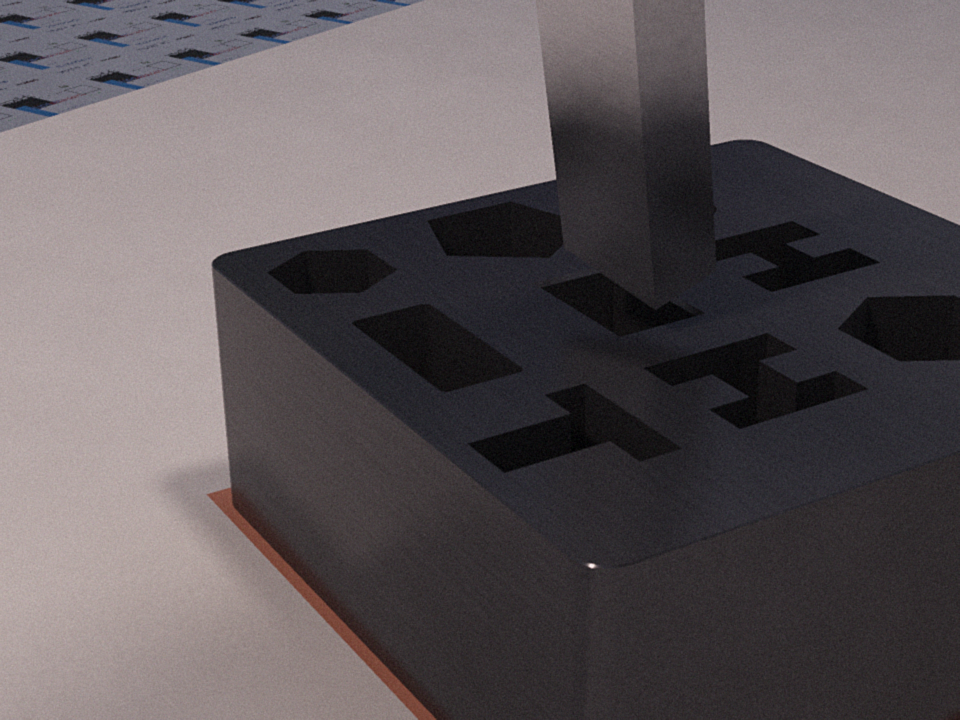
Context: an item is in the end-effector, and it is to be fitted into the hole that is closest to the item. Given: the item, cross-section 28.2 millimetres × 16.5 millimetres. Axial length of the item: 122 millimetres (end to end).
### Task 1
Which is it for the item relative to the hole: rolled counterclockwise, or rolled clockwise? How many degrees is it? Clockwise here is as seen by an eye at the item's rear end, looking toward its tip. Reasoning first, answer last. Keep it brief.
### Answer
Across its tip, its midline runs from (613, 279) to (664, 248)
Matched to the hole, that would run from (611, 278) to (667, 249)
So it's rolled about 6° counterclockwise
=> Counterclockwise, 6°

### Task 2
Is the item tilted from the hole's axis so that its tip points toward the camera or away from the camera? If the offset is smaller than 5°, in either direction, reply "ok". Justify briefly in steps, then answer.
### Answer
If it were straight, the item would be seen about 68° from end-on
It's seen about 50° from end-on
Its rear end leans 68 - 50 = 18° toward the camera, so its tip points away from the camera
=> Away

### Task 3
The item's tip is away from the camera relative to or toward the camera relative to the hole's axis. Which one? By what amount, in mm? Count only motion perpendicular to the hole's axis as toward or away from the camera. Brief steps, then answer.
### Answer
Tip at (639, 263), hole at (617, 297)
Gap along the axis ≈ 9.7 mm
Pushed straight in, it lands at (638, 307)
Its miss has a component of 9.1 px toward the camera
Scale that way ≈ 1.91 px/mm
Offset = 9.1 / 1.91 = 4.8 mm
=> Toward, 4.8 mm

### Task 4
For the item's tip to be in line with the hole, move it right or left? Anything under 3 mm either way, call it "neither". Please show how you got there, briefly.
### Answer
Tip at (639, 263), hole at (617, 297)
Gap along the axis ≈ 9.7 mm
Pushed straight in, it lands at (638, 307)
Its miss has a component of 21.3 px right
Scale that way ≈ 4.81 px/mm
Offset = 21.3 / 4.81 = 4.4 mm
=> Left

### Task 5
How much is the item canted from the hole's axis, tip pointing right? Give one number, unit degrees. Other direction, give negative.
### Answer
+4

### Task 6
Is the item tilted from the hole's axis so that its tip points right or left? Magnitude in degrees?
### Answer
Right, 4°

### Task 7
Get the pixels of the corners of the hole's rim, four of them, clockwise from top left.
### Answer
(539, 283), (613, 264), (699, 312), (621, 334)

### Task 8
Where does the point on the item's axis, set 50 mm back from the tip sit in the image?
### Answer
(622, 58)

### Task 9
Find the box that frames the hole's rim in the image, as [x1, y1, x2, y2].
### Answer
[539, 264, 699, 334]

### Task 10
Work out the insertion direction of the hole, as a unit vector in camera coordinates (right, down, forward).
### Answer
[0.02, 0.90, 0.43]

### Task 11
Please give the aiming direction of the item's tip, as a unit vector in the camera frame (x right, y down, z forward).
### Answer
[0.12, 0.73, 0.67]

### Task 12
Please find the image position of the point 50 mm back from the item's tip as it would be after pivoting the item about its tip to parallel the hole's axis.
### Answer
(644, 24)
